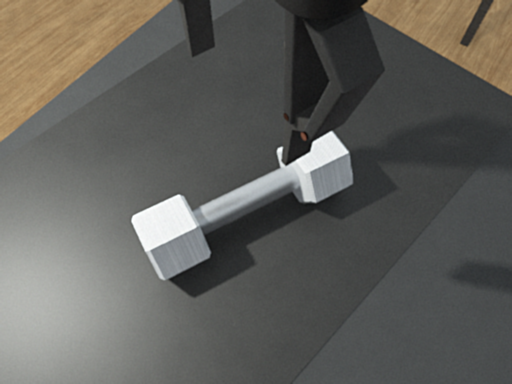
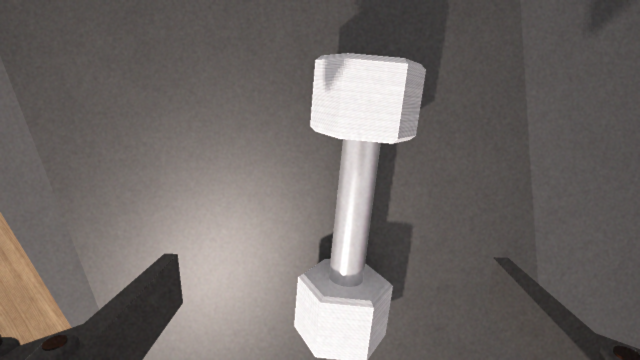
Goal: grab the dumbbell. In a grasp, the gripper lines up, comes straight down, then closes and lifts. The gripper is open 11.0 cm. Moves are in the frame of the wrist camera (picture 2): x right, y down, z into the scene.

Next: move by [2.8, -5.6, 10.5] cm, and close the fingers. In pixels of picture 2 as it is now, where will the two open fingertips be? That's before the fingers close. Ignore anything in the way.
[285, 148] and [455, 148]

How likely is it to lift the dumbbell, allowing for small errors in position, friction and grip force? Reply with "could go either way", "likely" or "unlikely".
could go either way

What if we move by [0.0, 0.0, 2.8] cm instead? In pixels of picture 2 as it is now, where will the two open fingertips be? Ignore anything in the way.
[205, 261] and [458, 264]

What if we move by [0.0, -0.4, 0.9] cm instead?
[189, 262] and [478, 266]

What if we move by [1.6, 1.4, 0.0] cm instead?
[226, 316] and [537, 321]

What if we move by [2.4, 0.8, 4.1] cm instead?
[264, 272] and [499, 275]

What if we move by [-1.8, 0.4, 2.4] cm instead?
[159, 272] and [418, 275]

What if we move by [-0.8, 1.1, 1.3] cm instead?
[173, 298] and [452, 302]

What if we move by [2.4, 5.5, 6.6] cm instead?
[272, 346] and [475, 350]
